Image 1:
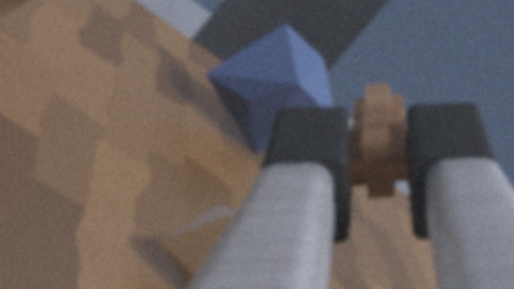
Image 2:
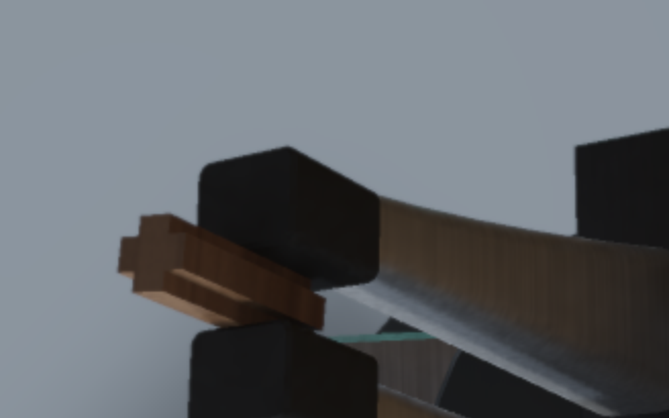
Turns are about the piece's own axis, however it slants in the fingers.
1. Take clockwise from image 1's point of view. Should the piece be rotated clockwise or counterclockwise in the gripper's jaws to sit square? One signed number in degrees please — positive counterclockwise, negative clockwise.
-5
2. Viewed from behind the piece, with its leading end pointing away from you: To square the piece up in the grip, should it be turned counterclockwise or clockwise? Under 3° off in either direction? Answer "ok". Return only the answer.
clockwise
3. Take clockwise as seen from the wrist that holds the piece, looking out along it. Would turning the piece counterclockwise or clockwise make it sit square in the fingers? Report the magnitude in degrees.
clockwise, 5°
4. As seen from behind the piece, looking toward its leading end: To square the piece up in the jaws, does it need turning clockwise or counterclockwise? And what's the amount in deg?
clockwise, 5°
